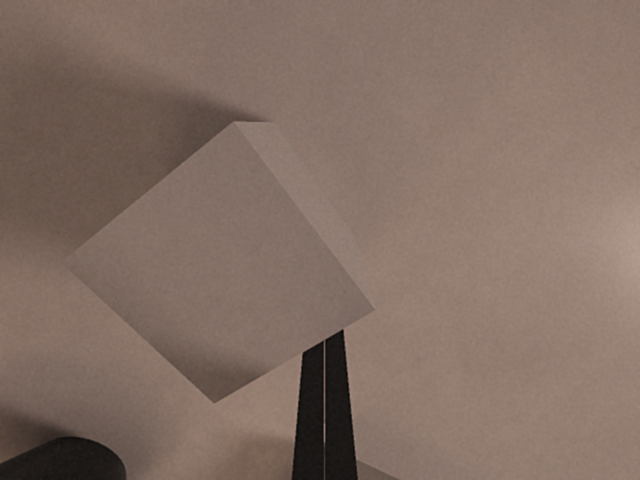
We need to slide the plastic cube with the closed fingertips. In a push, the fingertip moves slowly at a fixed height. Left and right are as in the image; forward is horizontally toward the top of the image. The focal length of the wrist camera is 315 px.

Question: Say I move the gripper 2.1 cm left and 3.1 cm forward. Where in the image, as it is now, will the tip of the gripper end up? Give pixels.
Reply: [273, 274]

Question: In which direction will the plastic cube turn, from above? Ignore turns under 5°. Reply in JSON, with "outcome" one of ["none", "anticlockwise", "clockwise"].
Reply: {"outcome": "none"}

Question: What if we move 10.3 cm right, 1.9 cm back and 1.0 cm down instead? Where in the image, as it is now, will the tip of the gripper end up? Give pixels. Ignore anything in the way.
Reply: [533, 357]

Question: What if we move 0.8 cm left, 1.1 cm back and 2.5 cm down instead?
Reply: [309, 324]

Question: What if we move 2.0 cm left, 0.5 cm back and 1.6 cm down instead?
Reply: [283, 325]

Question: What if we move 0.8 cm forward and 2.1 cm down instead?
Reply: [323, 296]

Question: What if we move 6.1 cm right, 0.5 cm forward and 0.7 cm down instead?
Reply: [457, 319]

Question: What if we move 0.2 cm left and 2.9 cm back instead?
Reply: [319, 387]
